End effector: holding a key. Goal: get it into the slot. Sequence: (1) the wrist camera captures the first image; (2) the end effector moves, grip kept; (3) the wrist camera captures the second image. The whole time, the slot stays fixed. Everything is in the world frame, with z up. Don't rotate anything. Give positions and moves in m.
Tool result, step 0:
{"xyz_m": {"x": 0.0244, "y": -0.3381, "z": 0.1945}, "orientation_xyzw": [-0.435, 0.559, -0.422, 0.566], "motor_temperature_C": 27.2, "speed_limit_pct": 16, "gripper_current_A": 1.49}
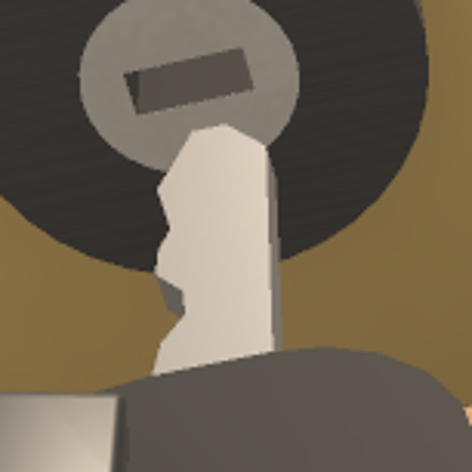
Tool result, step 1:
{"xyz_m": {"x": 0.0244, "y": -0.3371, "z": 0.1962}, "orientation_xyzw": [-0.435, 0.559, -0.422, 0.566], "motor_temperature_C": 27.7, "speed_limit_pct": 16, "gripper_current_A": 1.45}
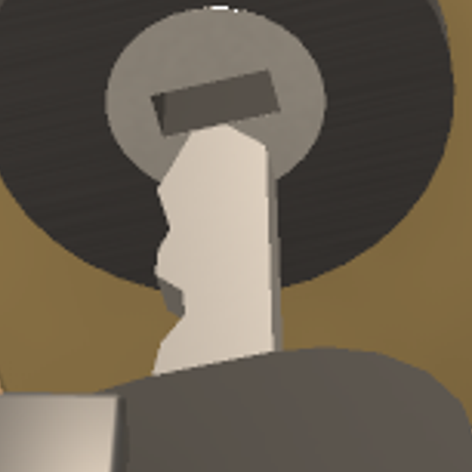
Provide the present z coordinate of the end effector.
0.1962 m
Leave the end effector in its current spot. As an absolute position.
{"x": 0.0244, "y": -0.3371, "z": 0.1962}
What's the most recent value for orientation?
[-0.435, 0.559, -0.422, 0.566]
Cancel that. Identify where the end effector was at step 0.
{"x": 0.0244, "y": -0.3381, "z": 0.1945}
